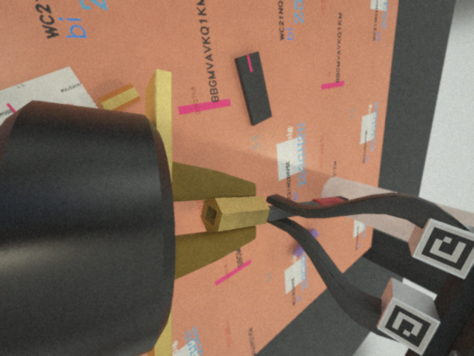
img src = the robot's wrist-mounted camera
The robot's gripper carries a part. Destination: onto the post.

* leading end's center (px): (258, 210)
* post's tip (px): (265, 213)
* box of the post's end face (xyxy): [260, 207, 269, 220]
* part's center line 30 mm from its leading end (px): (211, 215)
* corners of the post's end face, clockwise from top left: (262, 207), (269, 211), (267, 220), (260, 216)
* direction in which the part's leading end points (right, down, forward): [0.73, 0.05, 0.69]
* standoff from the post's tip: 7.4 mm
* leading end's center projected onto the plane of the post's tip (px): (268, 209)
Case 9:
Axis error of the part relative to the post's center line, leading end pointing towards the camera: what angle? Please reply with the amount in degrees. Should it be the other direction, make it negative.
-2.0
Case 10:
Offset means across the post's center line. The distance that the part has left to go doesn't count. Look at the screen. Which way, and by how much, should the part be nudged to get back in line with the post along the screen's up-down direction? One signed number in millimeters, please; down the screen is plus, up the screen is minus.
+2.2 mm
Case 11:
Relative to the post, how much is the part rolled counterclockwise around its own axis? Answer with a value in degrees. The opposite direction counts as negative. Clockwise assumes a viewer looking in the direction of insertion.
-2.5
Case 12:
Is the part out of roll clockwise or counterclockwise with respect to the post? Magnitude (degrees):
clockwise, 2.5 deg
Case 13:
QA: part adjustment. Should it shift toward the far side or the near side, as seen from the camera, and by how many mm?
Far side, 2.4 mm
